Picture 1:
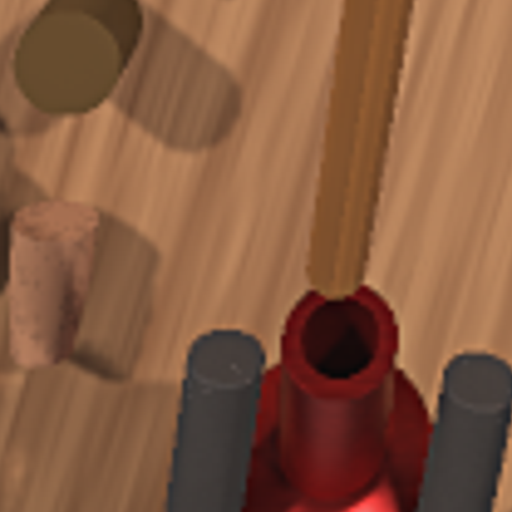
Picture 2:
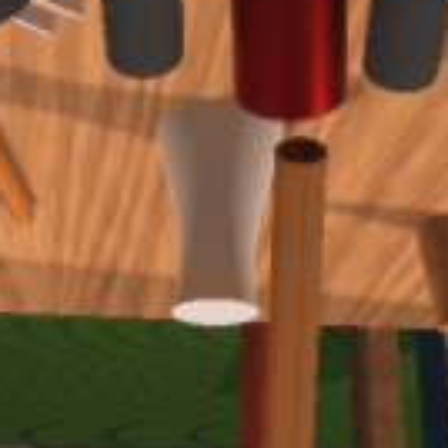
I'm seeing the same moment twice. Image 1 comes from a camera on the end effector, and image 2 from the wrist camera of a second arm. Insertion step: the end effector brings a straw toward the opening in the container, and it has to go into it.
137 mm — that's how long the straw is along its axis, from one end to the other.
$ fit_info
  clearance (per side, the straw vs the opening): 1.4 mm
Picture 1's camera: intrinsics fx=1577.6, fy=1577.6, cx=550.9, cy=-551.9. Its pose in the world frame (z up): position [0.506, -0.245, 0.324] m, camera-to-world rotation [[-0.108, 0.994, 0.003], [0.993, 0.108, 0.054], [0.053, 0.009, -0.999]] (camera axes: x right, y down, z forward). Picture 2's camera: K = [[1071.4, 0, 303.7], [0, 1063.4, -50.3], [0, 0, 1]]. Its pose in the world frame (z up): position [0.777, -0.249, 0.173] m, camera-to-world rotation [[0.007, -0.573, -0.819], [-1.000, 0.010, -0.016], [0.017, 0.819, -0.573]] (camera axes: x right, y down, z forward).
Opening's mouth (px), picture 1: [340, 337]
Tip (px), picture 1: [336, 268]
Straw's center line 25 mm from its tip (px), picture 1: [352, 168]
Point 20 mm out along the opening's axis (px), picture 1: [347, 263]
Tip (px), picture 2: [301, 150]
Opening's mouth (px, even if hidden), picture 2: [290, 94]
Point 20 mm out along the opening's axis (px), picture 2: [291, 209]
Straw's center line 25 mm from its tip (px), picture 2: [295, 283]
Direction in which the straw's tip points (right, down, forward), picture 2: [0.04, -0.93, -0.36]
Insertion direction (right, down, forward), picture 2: [0.00, -0.93, -0.36]
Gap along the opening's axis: 11.7 mm
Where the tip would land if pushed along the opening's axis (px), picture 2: [300, 83]
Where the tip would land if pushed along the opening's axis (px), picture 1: [332, 311]
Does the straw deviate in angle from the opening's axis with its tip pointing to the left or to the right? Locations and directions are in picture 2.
Right
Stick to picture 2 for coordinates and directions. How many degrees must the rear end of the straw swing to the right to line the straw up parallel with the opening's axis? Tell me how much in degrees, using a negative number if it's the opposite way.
2
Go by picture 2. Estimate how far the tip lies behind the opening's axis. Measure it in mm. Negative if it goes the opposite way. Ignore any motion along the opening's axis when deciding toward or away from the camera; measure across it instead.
3.6
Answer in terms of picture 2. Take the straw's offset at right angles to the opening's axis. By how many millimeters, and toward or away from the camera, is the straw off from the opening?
3.6 mm away from the camera.
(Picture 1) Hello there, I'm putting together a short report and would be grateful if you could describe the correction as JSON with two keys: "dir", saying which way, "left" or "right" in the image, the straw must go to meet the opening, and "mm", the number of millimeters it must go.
{"dir": "right", "mm": 1.4}
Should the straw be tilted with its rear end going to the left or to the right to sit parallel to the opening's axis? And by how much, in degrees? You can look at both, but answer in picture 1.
2° left
